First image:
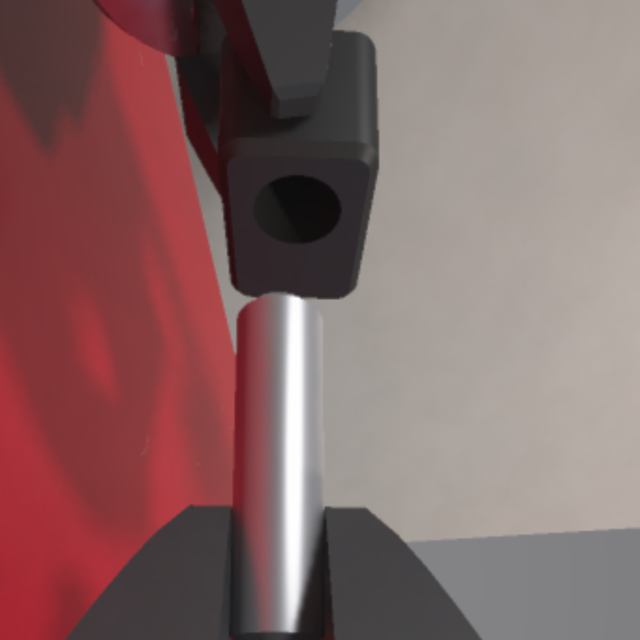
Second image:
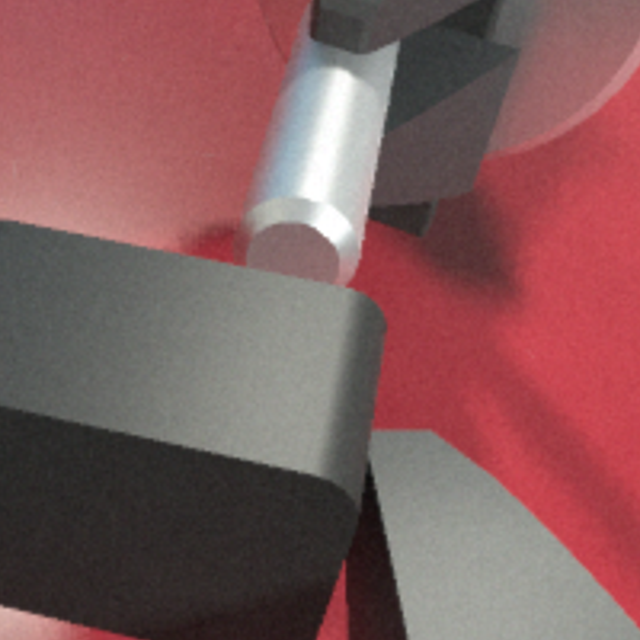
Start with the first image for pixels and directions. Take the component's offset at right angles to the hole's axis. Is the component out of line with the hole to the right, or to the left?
left
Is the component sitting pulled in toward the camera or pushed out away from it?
Pulled in toward the camera, 3.4 mm.
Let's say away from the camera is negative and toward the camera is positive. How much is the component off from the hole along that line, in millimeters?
+3.4 mm
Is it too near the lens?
Yes
